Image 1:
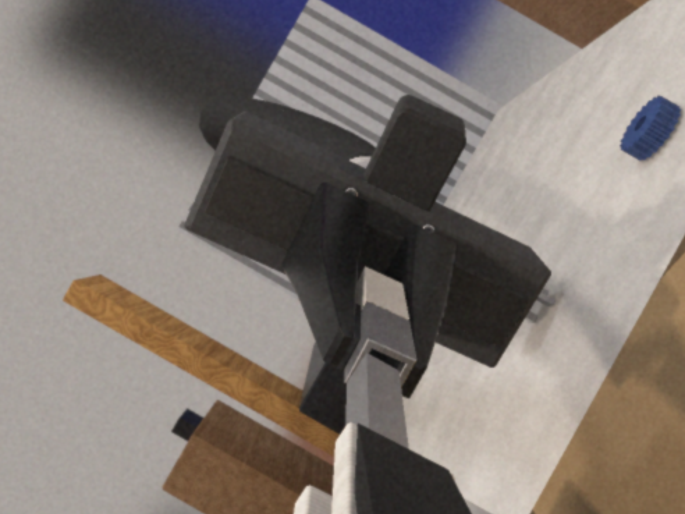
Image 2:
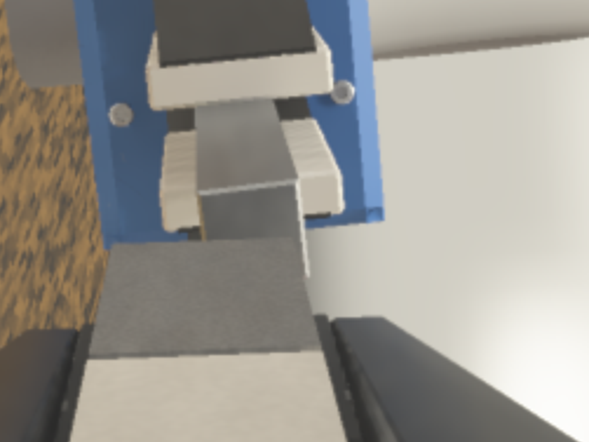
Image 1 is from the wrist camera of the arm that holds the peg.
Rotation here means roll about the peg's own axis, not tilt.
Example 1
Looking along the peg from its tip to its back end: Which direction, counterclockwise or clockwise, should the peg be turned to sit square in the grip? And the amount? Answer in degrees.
Clockwise, 1 degree
